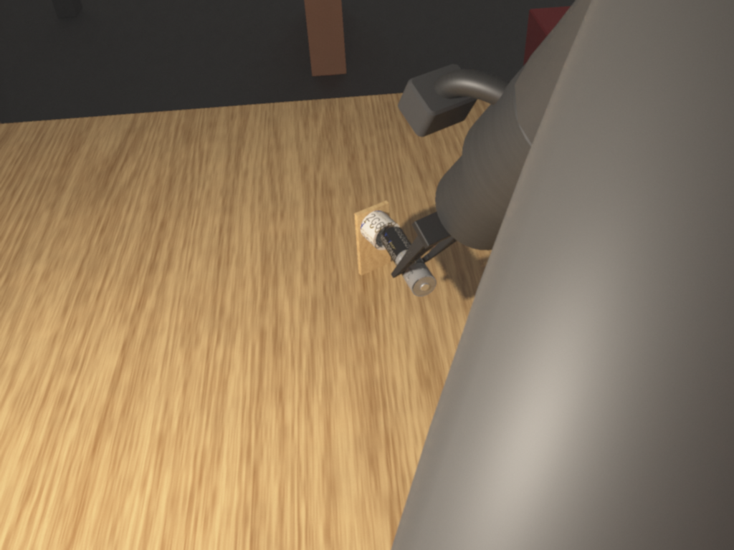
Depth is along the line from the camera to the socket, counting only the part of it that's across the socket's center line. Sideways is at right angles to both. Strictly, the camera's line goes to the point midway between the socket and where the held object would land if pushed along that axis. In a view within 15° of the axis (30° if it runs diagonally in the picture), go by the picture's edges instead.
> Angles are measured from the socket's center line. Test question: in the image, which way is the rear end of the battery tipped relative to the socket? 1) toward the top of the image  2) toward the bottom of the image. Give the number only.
2

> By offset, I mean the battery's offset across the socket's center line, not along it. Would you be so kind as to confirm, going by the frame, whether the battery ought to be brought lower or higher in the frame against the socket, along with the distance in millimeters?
Lower, 3.1 mm

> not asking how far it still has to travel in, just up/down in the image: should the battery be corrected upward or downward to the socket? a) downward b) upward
a

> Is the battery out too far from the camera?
No

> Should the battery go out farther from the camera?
Yes

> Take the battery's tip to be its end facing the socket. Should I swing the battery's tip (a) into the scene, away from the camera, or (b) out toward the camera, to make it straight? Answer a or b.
b

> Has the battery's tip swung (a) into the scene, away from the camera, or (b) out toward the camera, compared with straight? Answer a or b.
a

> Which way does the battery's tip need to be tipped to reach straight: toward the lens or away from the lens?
Toward the lens, by 7°.
